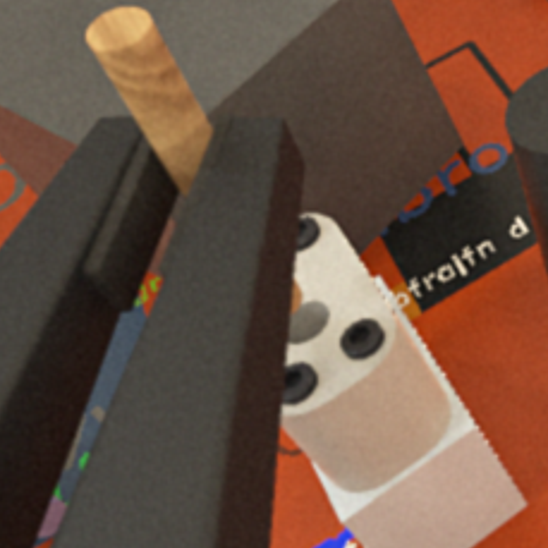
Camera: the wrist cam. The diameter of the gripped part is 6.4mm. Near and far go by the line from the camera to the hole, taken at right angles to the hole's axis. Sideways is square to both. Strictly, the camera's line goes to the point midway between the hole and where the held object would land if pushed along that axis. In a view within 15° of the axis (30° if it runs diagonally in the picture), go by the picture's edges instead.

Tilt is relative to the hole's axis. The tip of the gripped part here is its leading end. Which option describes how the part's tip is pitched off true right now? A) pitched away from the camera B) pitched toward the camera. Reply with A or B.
A
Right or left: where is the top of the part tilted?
right
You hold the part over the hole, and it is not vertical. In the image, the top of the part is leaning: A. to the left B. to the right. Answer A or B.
B
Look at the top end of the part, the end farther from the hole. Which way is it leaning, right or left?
Right
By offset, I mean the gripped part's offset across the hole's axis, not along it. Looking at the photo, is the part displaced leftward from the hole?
Yes
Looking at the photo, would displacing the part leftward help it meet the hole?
No
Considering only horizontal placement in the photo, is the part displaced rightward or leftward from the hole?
It's displaced leftward.
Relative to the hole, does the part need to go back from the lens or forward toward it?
Back from the lens, 1.6 mm.
